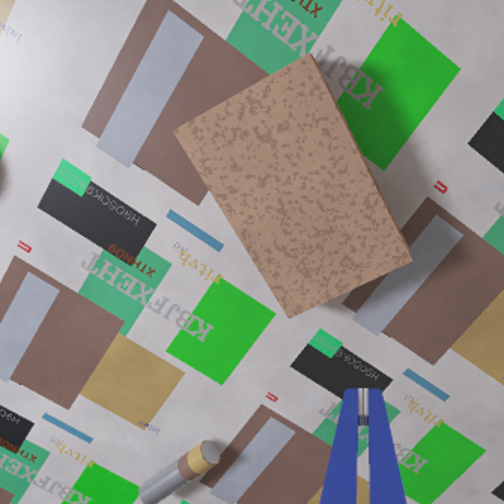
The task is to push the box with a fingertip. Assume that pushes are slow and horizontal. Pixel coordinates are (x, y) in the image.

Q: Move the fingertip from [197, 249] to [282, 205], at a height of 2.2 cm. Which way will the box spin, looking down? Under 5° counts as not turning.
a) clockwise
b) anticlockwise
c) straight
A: c
